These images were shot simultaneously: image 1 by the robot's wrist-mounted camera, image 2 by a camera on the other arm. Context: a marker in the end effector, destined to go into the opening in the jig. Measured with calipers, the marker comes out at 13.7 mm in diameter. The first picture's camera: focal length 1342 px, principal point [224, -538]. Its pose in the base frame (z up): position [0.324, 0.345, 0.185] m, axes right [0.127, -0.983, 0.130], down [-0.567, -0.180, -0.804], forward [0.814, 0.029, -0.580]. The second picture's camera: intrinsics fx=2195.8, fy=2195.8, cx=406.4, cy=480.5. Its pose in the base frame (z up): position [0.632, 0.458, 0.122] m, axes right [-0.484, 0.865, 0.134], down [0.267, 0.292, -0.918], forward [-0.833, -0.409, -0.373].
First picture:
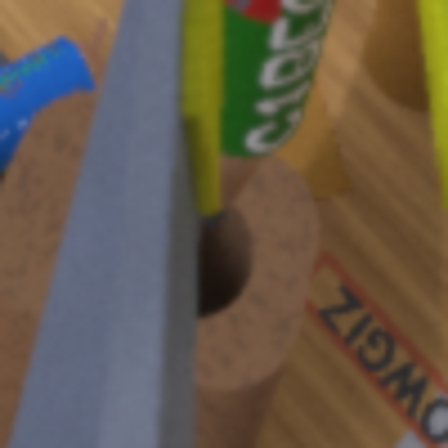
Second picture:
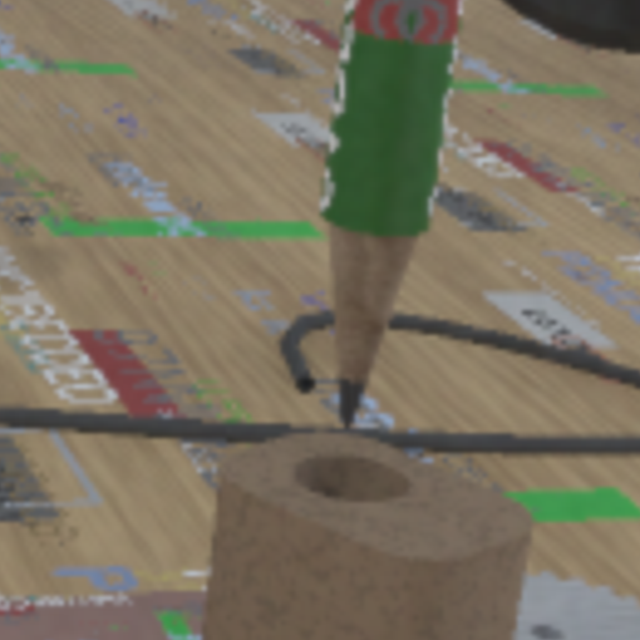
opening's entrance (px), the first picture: [190, 248]
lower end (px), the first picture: [210, 222]
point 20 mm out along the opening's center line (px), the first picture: [211, 164]
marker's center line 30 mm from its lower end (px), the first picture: [243, 79]
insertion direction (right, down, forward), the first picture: [-0.13, 0.80, 0.58]
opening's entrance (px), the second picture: [350, 478]
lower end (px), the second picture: [346, 425]
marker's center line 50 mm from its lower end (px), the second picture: [400, 35]
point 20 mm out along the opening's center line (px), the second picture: [370, 330]
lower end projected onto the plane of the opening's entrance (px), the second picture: [340, 475]
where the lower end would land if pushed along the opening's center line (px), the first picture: [203, 250]

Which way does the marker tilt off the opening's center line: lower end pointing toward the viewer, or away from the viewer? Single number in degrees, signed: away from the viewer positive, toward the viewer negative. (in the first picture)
-1

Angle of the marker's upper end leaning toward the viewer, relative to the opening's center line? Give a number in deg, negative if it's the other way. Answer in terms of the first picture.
-1

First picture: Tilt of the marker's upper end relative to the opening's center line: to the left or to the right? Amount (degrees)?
left, 1 degree
